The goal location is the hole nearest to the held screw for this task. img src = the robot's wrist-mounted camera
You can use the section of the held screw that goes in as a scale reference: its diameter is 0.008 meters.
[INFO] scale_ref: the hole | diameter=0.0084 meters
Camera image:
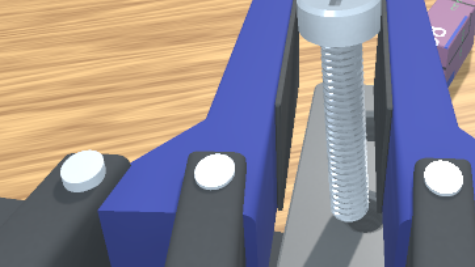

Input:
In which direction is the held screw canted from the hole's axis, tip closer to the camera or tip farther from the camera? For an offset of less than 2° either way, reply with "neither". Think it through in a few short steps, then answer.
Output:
If it were straight, the held screw would be seen about 40° from end-on
It's seen about 44° from end-on
Its rear end leans 44 - 40 = 4° farther from the camera, so its tip points closer to the camera
Answer: closer

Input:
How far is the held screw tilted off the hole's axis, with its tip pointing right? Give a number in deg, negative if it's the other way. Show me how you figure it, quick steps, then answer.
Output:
Tip at (349, 207)
30 mm back along its center line: (343, 84)
If it were straight, that would be at (355, 92)
The difference has a component of 12.3 px left
At about 5.34 px/mm, that's 12.3 / 5.34 = 2.3 mm
Its rear end leans asin(2.3 / 30) = 4° that way, so its tip points right
Answer: 4

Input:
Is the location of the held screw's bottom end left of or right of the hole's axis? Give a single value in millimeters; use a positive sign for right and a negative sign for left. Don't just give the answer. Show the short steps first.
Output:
Tip at (349, 207), hole at (365, 211)
Gap along the axis ≈ 2.9 mm
Pushed straight in, it lands at (349, 217)
Its miss has a component of 15.2 px left
Scale that way ≈ 4.78 px/mm
Offset = 15.2 / 4.78 = 3.2 mm
Answer: -3.2

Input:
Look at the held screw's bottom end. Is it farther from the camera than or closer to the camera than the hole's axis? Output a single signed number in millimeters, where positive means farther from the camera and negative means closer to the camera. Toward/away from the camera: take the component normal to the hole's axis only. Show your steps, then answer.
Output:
Tip at (349, 207), hole at (365, 211)
Gap along the axis ≈ 2.9 mm
Pushed straight in, it lands at (349, 217)
Its miss has a component of 7.1 px closer to the camera
Scale that way ≈ 4.15 px/mm
Offset = 7.1 / 4.15 = 1.7 mm
Answer: -1.7
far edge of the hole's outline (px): (365, 194)
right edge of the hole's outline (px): (384, 212)
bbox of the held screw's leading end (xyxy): [331, 193, 368, 222]
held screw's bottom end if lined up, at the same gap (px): (365, 201)
